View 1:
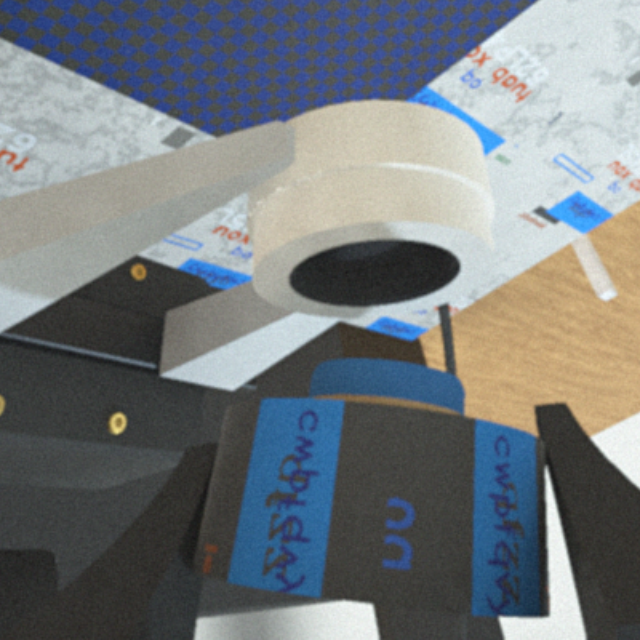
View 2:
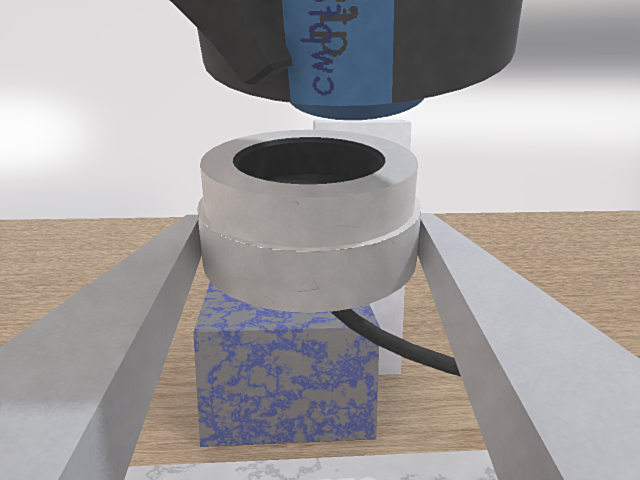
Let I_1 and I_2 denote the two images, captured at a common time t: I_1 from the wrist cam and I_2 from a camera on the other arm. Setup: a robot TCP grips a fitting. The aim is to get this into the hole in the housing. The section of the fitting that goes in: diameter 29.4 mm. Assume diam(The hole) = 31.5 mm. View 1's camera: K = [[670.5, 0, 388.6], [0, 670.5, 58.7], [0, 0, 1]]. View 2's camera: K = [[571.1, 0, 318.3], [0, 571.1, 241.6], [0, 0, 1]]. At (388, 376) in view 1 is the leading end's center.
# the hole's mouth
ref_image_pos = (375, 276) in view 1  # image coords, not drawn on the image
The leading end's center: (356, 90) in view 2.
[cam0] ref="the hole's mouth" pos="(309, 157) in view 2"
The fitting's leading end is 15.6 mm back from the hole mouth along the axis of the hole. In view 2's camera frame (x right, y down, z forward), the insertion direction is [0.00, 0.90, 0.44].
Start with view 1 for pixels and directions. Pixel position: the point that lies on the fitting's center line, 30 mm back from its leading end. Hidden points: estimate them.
(371, 571)
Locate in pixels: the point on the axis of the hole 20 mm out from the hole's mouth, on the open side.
(383, 387)
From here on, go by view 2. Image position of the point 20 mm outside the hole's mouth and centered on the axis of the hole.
(308, 63)
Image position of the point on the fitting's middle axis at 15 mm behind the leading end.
(355, 12)
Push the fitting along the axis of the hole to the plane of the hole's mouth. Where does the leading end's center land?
(354, 165)
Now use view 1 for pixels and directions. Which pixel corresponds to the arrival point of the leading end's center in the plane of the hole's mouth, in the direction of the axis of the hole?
(382, 295)
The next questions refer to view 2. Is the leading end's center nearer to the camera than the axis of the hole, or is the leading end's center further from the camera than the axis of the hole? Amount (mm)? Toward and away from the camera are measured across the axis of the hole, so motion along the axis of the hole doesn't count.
nearer, 5.0 mm
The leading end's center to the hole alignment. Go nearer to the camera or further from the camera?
further
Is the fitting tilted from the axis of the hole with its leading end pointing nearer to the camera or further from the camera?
further
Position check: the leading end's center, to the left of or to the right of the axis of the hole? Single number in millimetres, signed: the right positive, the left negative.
9.8
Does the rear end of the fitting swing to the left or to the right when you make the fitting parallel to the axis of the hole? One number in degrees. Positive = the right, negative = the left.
3
